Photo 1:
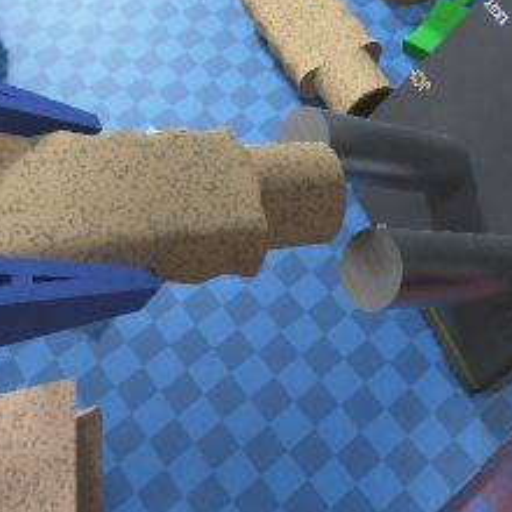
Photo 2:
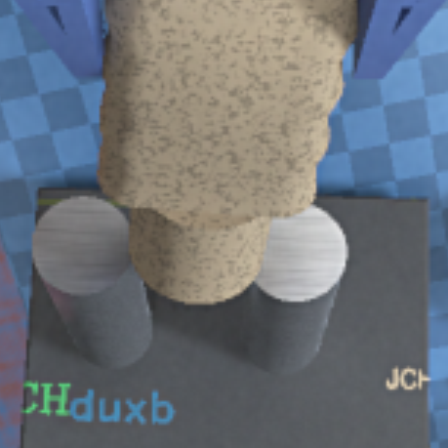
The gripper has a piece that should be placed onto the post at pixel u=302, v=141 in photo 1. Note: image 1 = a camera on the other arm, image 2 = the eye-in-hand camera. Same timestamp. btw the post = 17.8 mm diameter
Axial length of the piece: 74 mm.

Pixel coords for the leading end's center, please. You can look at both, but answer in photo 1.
[321, 191]
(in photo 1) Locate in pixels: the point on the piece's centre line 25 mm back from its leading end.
[218, 200]
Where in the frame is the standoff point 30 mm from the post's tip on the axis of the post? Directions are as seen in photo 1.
[207, 126]
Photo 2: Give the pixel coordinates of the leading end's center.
[195, 248]
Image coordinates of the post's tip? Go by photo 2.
[295, 251]
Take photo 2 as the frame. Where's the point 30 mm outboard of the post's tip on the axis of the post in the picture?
[305, 194]
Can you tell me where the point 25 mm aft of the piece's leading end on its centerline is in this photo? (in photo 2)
[210, 152]
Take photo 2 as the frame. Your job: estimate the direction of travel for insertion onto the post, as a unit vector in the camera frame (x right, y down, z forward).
[0.03, 0.22, 0.98]
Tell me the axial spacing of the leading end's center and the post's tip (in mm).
5
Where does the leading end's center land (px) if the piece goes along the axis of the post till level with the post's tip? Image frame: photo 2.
[196, 256]
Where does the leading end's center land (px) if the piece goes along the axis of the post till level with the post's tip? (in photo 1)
[335, 193]
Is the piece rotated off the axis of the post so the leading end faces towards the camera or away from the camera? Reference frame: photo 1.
towards
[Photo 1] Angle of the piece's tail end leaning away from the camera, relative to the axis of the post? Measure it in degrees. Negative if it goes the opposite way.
17.7
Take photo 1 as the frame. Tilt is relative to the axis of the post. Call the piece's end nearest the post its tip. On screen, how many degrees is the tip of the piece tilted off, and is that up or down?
9.6°, up
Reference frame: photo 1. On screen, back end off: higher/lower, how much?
Lower, 9.6°
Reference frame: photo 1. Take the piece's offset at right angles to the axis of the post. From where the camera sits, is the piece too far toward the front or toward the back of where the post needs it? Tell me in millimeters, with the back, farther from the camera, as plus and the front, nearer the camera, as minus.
-13 mm
